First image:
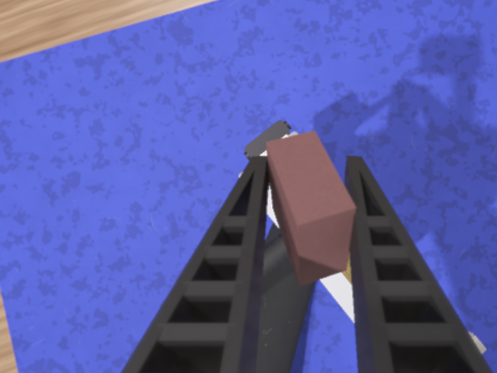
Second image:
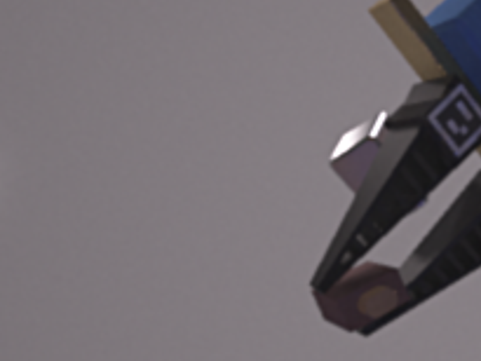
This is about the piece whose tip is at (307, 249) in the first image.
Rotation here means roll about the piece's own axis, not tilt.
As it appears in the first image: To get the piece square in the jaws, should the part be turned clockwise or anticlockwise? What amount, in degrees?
clockwise, 19°

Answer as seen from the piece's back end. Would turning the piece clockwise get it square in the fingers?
yes

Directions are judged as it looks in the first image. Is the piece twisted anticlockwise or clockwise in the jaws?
anticlockwise
